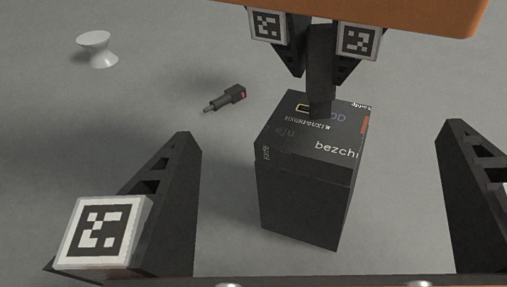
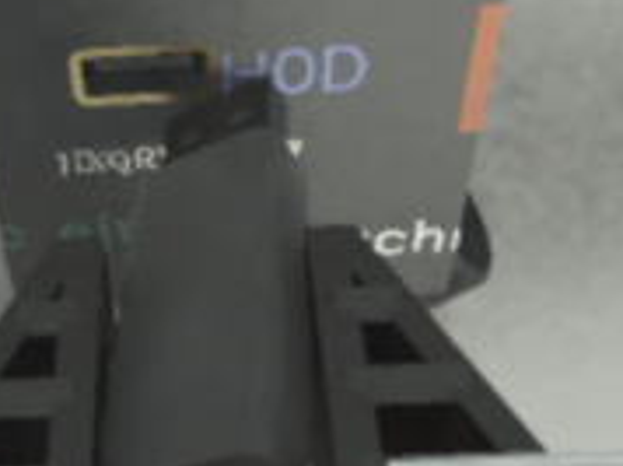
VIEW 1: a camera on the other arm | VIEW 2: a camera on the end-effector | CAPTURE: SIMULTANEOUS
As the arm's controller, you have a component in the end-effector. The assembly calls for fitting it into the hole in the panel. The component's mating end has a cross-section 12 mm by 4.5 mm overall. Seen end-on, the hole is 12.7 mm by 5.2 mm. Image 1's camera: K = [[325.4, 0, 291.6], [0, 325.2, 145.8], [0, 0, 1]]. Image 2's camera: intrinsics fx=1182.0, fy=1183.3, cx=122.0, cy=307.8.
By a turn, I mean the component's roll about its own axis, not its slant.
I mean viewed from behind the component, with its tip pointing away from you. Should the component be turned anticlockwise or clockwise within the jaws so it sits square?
clockwise
